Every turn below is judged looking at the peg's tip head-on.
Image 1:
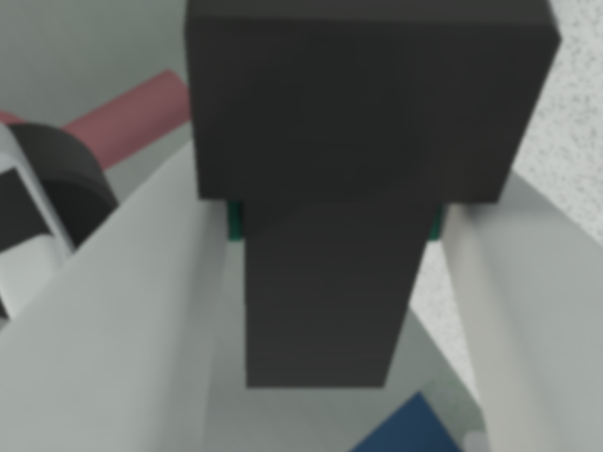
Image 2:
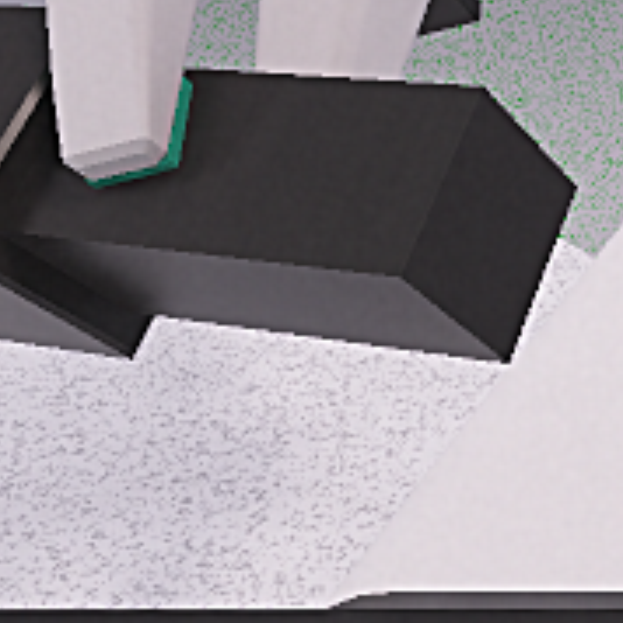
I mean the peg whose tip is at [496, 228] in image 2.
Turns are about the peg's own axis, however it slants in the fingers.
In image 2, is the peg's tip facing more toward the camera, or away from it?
toward
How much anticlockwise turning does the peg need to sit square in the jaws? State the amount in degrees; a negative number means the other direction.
1
